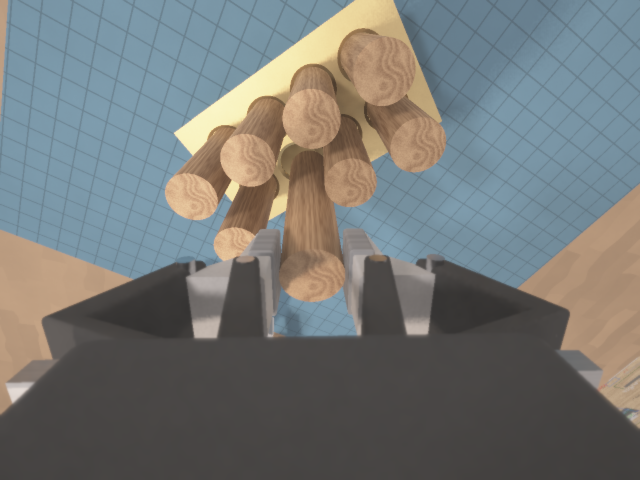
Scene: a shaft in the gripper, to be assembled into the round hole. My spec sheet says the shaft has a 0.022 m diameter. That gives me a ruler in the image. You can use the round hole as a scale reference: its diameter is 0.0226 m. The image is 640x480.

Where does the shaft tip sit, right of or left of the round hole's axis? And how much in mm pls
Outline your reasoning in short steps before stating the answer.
Tip at (309, 168), round hole at (298, 162)
Gap along the axis ≈ 11.5 mm
Pushed straight in, it lands at (309, 161)
Its miss has a component of 11.2 px right
Scale that way ≈ 1.6 px/mm
Offset = 11.2 / 1.6 = 7.0 mm
Answer: right, 7.0 mm

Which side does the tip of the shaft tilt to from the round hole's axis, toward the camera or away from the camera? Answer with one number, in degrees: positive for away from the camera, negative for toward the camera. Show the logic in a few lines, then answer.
Tip at (309, 168)
50 mm back along its center line: (310, 205)
If it were straight, that would be at (307, 207)
The difference has a component of 2.2 px toward the camera
At about 1.9 px/mm, that's 2.2 / 1.9 = 1.2 mm
Its back end leans asin(1.2 / 50) = 1° that way, so its tip points away from the camera
Answer: 1

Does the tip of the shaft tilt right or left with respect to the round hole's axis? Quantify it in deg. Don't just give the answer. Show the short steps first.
Tip at (309, 168)
50 mm back along its center line: (310, 205)
If it were straight, that would be at (307, 207)
The difference has a component of 2.9 px right
At about 2.13 px/mm, that's 2.9 / 2.13 = 1.4 mm
Its back end leans asin(1.4 / 50) = 2° that way, so its tip points left
Answer: left, 2°

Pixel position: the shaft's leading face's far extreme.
(307, 185)

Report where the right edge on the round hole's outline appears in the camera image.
(316, 164)

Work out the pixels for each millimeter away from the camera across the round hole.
1.5

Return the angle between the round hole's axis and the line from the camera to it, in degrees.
20°

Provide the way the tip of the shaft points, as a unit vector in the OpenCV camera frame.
[-0.04, -0.52, 0.85]

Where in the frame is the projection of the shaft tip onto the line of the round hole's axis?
(297, 169)
